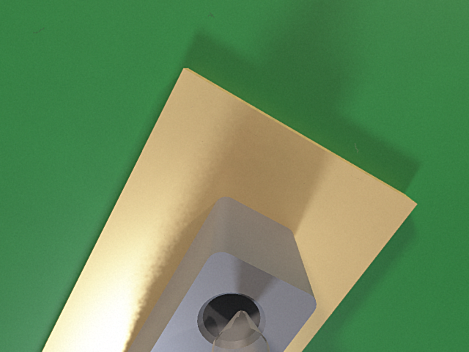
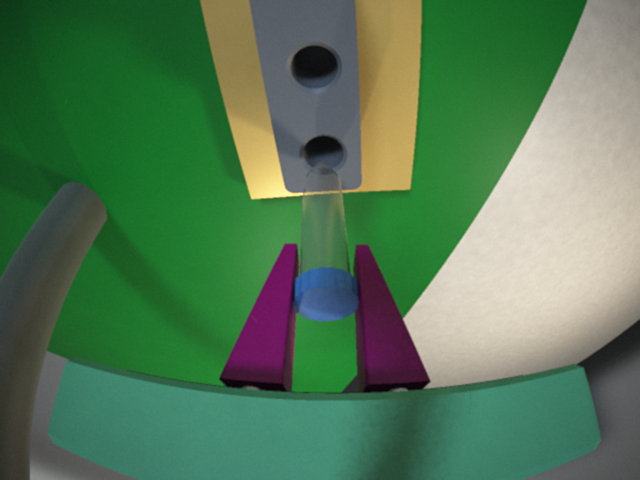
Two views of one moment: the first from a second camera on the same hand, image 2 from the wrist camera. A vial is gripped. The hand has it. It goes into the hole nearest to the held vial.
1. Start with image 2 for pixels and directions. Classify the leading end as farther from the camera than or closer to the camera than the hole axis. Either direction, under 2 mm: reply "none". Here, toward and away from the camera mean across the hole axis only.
farther
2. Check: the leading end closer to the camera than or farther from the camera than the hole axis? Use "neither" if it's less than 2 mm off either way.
farther
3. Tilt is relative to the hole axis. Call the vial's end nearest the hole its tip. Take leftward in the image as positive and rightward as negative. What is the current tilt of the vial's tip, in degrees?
2.3°
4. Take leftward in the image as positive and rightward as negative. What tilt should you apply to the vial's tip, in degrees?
-2.3°
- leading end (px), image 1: (241, 316)
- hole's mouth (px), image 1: (231, 321)
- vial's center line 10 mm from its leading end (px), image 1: (241, 335)
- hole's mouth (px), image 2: (323, 155)
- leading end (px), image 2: (321, 165)
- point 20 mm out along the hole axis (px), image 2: (322, 176)
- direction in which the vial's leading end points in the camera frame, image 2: [-0.04, -0.73, 0.68]
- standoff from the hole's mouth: 1.6 mm
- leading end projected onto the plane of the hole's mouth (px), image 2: (321, 163)
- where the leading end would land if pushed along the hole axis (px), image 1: (241, 312)
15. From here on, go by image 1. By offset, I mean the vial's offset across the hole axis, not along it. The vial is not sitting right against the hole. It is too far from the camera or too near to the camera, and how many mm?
Too near to the camera, by 3.8 mm.
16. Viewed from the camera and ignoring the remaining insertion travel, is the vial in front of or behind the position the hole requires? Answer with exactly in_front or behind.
in_front
